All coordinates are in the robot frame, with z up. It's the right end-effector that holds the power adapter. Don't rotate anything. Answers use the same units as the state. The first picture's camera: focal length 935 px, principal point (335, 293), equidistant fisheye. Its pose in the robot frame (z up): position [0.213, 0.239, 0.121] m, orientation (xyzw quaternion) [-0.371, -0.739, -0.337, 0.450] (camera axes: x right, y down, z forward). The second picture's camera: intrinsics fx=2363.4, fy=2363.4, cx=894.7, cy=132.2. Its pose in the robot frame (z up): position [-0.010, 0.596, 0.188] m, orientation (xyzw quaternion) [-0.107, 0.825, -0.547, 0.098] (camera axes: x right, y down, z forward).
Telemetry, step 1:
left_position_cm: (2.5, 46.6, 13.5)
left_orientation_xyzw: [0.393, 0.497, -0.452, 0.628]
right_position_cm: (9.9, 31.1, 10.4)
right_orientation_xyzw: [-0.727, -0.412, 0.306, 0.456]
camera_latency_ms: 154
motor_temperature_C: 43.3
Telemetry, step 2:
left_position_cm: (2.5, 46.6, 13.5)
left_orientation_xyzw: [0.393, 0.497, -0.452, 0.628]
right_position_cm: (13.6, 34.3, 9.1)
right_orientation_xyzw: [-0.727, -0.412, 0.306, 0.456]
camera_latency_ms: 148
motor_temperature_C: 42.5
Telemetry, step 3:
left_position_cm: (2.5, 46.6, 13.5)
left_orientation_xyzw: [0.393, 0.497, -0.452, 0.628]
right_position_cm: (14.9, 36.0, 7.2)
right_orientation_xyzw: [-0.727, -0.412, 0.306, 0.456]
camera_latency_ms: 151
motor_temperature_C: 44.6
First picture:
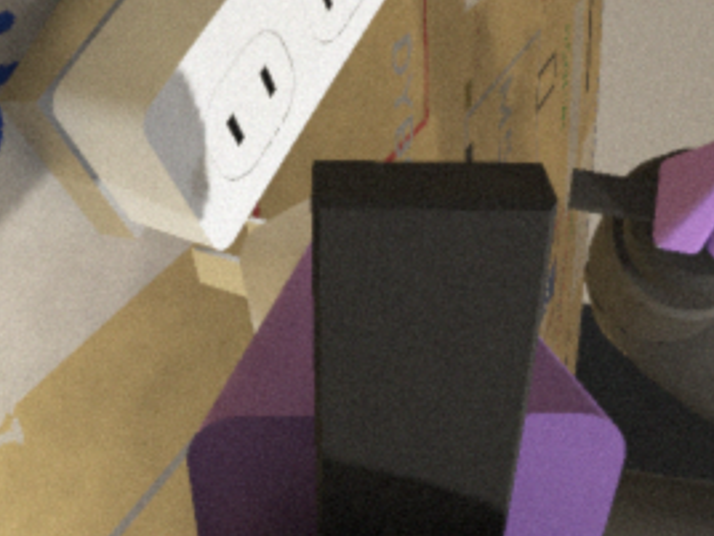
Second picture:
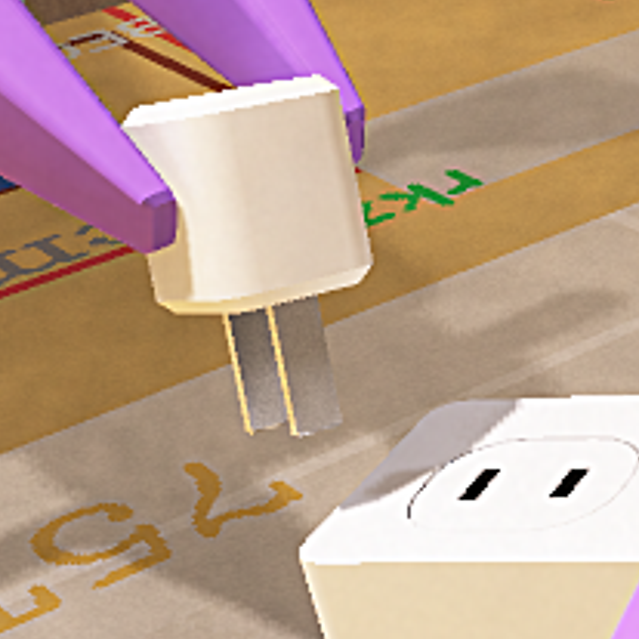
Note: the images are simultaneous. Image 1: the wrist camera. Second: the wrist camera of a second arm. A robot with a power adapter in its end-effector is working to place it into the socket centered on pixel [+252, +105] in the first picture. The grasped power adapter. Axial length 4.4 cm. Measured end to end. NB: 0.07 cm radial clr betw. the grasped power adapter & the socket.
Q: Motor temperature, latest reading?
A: 44.6 C
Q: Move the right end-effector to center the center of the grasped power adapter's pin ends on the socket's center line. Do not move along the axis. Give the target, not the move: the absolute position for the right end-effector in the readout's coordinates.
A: (12.0, 35.7, 7.6)
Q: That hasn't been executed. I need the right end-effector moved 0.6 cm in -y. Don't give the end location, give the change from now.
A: (0.0, -0.6, 0.0)
